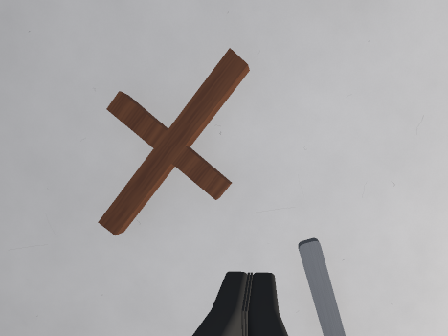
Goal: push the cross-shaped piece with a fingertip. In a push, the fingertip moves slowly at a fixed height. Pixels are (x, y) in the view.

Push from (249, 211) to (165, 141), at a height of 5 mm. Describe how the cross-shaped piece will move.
It slides along with almost no turn.
